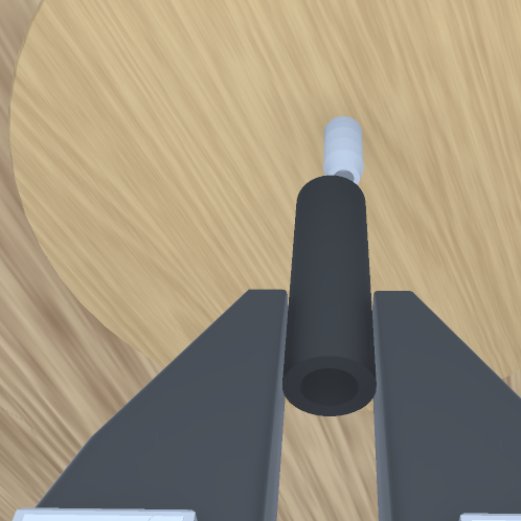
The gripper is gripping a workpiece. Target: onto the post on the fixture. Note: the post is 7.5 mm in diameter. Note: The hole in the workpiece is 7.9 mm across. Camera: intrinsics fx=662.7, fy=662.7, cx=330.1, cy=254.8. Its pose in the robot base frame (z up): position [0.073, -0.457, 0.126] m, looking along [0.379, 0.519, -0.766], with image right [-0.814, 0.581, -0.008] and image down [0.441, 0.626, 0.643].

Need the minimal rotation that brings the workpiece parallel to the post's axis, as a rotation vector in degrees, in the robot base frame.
[0, 0, 0]
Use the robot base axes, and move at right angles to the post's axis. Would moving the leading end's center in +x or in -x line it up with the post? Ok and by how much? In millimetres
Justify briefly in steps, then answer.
Move right ≈ 2.3 mm, along [-0.82, 0.58, 0.00]
Move away from the camera ≈ -5.1 mm, along [0.58, 0.82, 0.00]
x: 2.3 × -0.82 + -5.1 × 0.58 = -4.8 mm
Final answer: -x, 4.8 mm
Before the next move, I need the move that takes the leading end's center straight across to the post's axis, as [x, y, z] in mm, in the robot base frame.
[-4.8, -2.8, 0.0]
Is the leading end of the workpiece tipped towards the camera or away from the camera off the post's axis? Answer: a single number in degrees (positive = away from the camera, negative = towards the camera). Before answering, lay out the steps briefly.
If it were straight, the workpiece would be seen about 36° from end-on
It's seen about 35° from end-on
Its back end leans 36 - 35 = 1° towards the camera, so its leading end points away from the camera
Final answer: +1
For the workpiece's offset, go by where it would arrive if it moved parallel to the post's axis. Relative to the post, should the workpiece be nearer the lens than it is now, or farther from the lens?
Nearer
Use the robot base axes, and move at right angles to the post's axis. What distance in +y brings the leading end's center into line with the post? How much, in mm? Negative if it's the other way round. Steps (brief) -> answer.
Move right ≈ 2.3 mm, along [-0.82, 0.58, 0.00]
Move away from the camera ≈ -5.1 mm, along [0.58, 0.82, 0.00]
y: 2.3 × 0.58 + -5.1 × 0.82 = -2.8 mm
Final answer: -2.8
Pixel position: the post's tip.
(343, 178)
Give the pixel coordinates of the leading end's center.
(331, 203)
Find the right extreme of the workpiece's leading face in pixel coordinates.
(365, 203)
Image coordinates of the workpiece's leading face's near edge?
(330, 174)
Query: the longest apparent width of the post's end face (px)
33 px
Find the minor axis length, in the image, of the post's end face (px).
27 px
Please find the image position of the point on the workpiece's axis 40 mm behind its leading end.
(329, 371)
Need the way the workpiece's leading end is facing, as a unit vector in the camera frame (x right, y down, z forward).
[0.01, -0.64, 0.77]
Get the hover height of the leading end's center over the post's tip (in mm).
0.5 mm
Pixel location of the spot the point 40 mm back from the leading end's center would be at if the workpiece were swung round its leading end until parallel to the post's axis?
(328, 371)
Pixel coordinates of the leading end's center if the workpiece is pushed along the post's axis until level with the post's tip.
(331, 201)
